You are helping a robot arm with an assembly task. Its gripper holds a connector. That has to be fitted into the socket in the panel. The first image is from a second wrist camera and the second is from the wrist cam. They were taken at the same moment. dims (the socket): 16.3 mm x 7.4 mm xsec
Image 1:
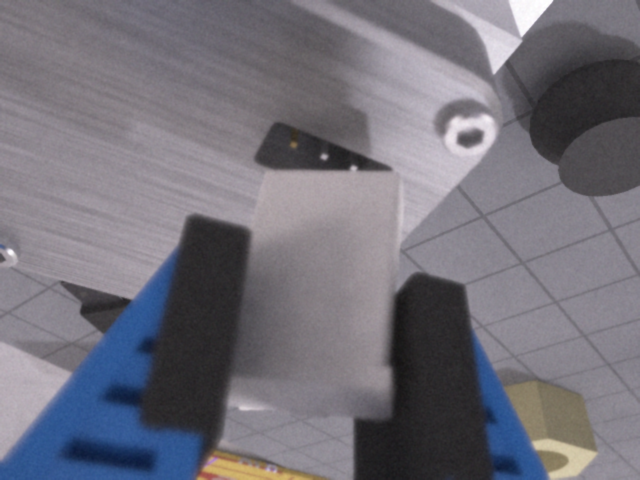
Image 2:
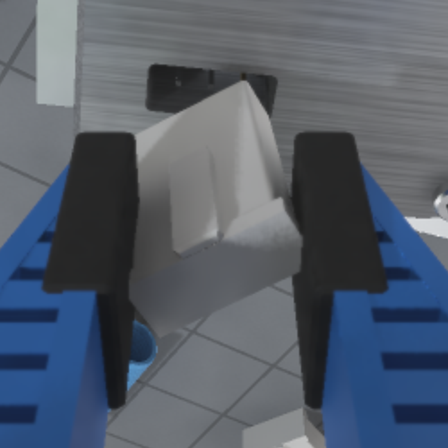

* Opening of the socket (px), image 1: (323, 165)
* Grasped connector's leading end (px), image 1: (335, 189)
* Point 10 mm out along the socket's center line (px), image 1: (321, 226)
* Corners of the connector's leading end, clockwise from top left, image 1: (264, 168), (401, 169), (403, 209), (276, 206)
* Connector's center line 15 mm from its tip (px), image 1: (315, 299)
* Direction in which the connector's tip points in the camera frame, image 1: [0.15, -0.80, 0.59]
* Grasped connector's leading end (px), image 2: (201, 126)
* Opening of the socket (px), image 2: (210, 93)
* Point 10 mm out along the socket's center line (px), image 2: (209, 144)
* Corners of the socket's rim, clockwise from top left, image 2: (148, 63), (278, 76), (270, 123), (144, 110)
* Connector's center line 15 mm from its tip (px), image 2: (211, 204)
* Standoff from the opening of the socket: 5 mm
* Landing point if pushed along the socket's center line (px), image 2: (202, 102)
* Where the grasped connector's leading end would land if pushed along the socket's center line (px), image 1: (335, 159)
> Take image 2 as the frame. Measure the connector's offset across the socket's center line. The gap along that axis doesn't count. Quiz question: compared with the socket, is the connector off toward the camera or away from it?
Away from it
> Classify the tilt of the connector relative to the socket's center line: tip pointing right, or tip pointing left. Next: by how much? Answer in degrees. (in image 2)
5° left
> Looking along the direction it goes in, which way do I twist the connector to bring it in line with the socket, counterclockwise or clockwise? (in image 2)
Twist it 35° clockwise.
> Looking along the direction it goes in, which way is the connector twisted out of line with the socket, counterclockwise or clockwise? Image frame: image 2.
It's twisted 35° counterclockwise out of line.
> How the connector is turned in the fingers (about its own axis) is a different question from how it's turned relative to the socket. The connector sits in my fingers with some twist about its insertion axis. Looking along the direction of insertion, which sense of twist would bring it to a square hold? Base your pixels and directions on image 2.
Clockwise
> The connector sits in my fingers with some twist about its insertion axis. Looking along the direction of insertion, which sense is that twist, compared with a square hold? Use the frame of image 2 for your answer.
Counterclockwise
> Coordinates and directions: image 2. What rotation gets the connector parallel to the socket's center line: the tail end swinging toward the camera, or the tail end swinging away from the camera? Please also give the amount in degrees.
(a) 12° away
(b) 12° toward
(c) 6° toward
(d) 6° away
d
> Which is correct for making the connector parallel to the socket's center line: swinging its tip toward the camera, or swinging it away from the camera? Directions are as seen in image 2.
Toward
